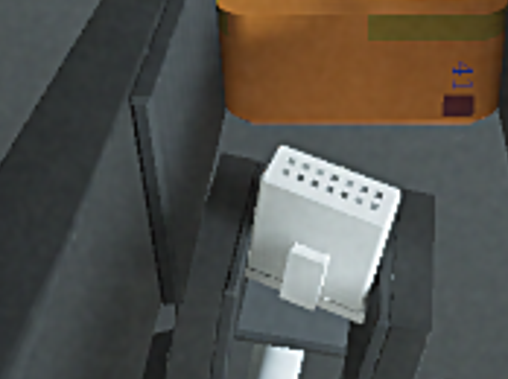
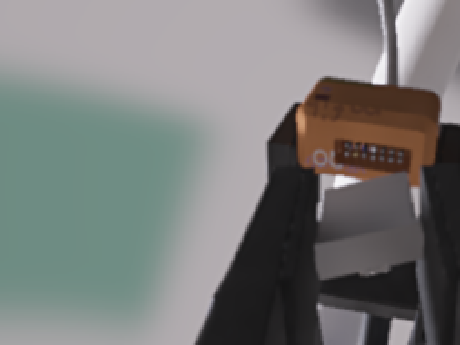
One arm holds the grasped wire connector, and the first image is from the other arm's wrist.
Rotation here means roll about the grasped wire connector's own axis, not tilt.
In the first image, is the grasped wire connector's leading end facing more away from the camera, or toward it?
toward

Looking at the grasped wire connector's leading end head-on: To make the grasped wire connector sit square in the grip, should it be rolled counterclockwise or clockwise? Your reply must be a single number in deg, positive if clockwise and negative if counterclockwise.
-13
